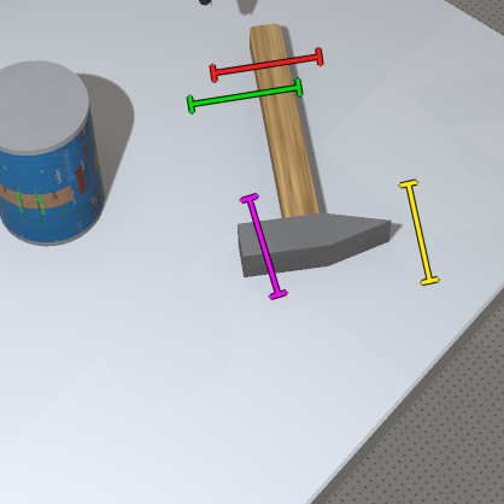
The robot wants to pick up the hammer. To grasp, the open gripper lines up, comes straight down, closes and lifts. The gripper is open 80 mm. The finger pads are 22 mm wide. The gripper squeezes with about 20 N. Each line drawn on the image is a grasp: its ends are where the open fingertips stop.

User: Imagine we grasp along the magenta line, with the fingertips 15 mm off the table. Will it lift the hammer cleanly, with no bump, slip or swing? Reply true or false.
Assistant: true
